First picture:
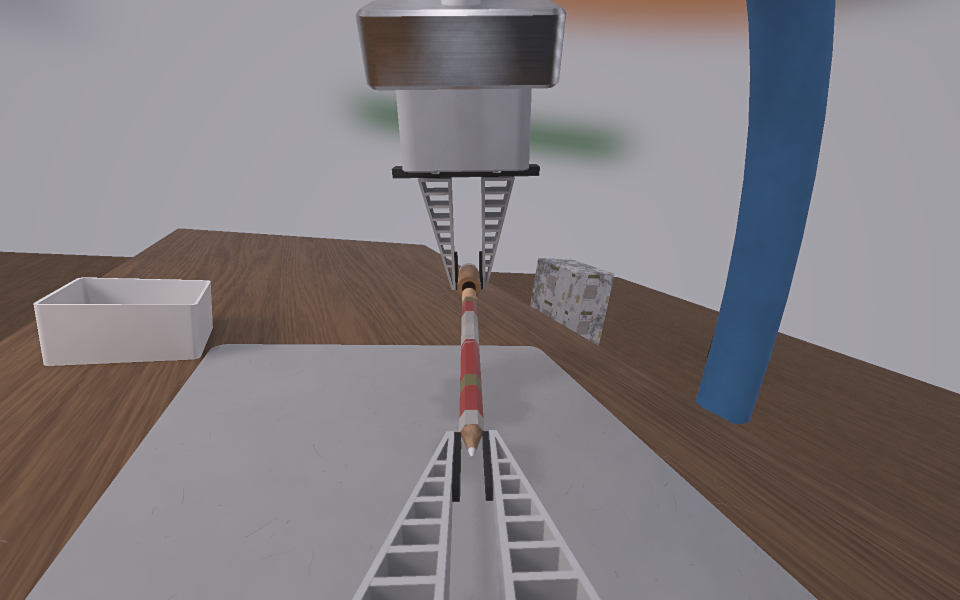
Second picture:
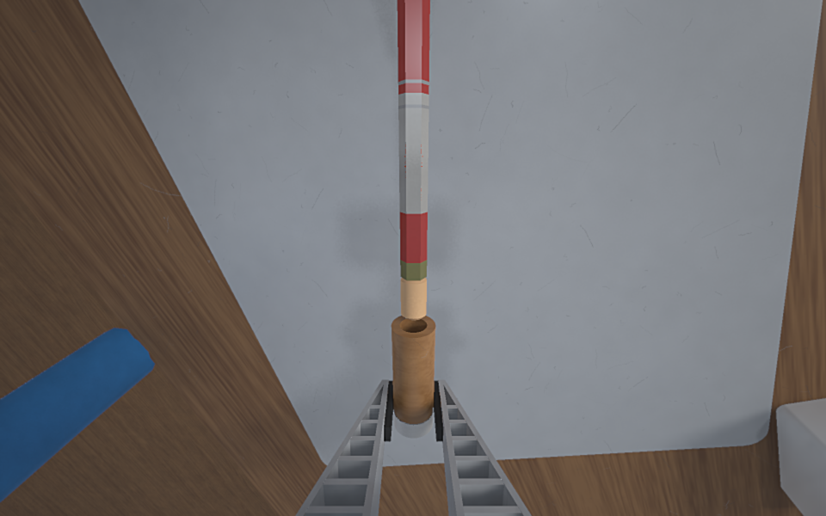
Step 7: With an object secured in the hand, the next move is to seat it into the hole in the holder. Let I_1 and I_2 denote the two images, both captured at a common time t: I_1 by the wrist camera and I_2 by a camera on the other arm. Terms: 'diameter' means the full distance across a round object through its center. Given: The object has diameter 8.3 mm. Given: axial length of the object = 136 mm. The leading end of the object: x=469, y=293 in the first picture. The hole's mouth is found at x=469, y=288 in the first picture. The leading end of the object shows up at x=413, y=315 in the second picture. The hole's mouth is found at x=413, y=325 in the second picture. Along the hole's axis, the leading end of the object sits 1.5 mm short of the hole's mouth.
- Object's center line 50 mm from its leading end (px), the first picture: x=469, y=330
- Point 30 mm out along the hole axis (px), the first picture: x=469, y=302
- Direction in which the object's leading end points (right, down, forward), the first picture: [-0.03, -0.39, 0.92]
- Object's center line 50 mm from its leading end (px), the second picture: x=413, y=156
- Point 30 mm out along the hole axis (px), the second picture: x=413, y=236
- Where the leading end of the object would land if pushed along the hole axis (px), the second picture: x=413, y=319
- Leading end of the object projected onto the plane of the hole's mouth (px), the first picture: x=469, y=293

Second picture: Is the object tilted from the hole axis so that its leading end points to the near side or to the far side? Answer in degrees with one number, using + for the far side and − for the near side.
-6

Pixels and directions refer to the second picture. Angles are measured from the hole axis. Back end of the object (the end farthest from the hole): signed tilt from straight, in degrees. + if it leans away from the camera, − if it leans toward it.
6°

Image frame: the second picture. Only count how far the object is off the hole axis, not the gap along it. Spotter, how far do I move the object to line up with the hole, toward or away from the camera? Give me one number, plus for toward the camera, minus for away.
+3.2 mm

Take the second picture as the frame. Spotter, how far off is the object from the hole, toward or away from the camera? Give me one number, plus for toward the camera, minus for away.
-3.2 mm
